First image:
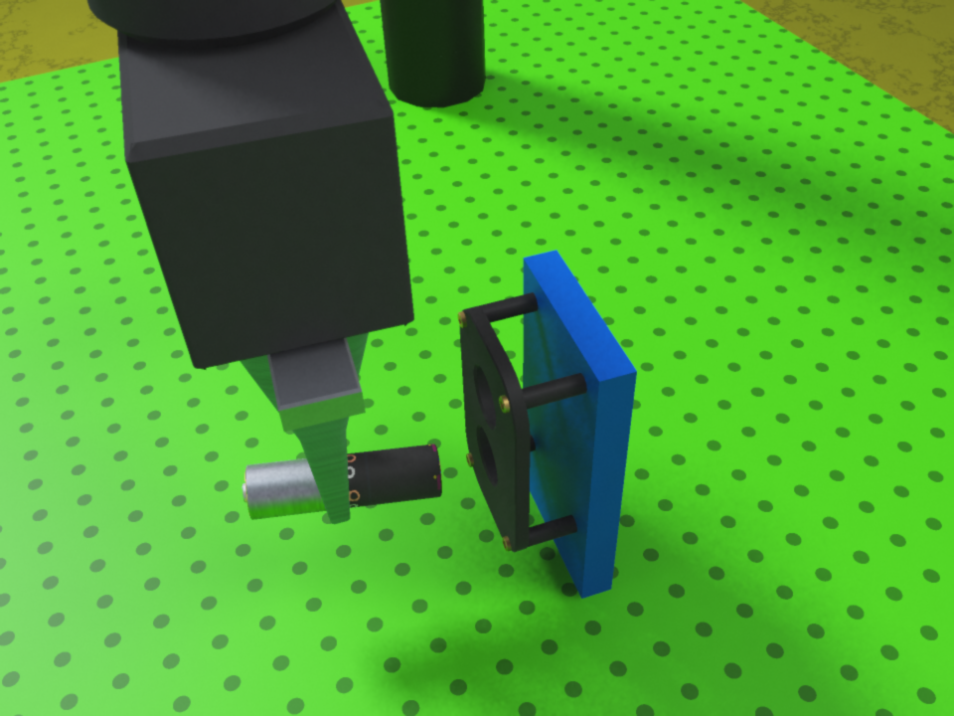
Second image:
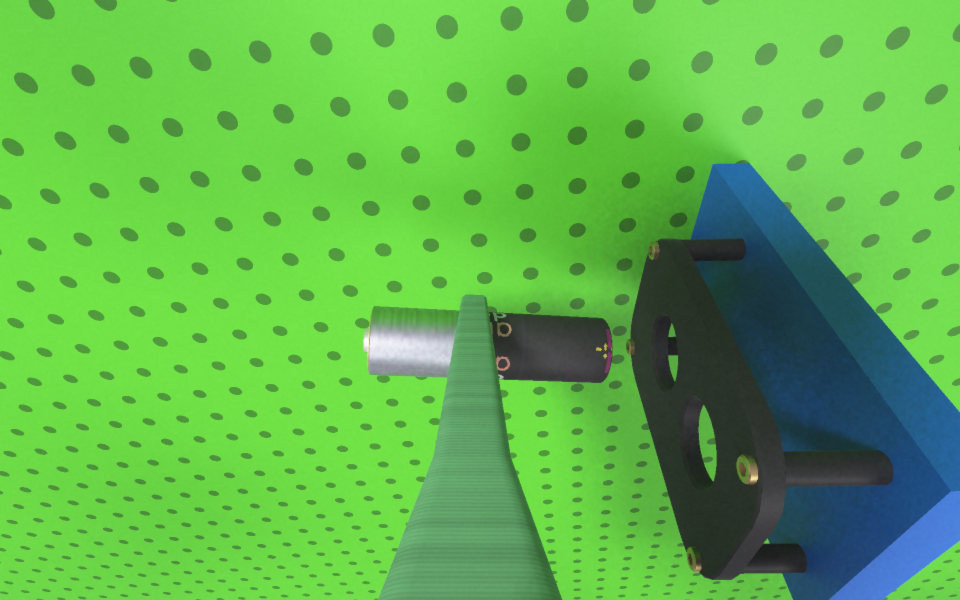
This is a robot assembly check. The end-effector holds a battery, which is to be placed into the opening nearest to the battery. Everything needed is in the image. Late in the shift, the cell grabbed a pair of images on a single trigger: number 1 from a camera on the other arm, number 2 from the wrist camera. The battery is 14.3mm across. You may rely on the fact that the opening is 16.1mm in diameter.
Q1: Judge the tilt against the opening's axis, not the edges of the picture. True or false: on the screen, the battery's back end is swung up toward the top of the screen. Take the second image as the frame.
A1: True
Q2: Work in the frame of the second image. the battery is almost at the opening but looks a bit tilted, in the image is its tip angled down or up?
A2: its tip is angled down.
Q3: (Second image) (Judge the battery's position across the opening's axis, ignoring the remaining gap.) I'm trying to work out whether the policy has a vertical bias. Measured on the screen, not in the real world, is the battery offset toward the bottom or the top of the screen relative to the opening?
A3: Top
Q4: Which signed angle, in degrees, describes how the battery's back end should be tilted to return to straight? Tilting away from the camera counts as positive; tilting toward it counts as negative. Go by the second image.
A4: +9°
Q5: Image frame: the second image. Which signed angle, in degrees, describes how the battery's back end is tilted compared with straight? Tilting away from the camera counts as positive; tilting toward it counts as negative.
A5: -9°
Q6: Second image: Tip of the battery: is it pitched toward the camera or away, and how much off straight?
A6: Away, 9°
